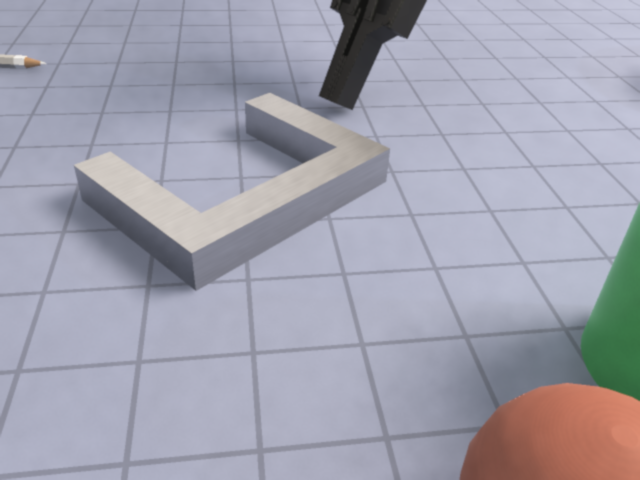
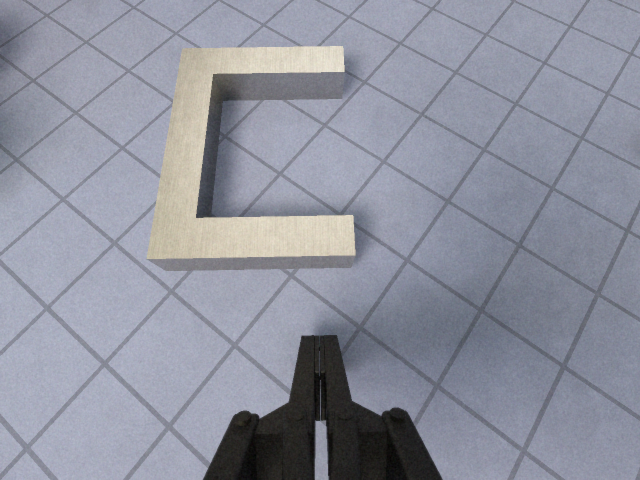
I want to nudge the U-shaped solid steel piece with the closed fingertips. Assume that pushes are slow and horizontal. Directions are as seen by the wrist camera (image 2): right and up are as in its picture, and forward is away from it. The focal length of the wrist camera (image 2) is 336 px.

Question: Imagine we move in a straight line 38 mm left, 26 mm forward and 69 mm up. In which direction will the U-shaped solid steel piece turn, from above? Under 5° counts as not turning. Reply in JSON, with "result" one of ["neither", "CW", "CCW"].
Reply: {"result": "neither"}
